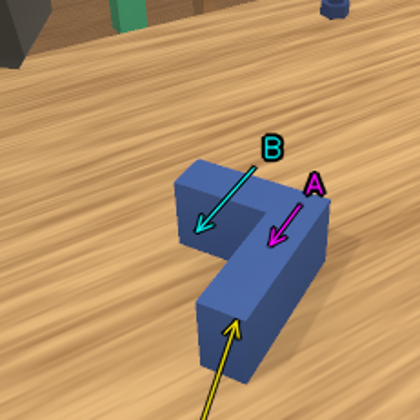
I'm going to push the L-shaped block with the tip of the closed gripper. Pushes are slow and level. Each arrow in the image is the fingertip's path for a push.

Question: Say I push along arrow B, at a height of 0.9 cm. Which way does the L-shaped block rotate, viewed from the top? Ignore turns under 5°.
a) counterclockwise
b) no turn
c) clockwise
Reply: a
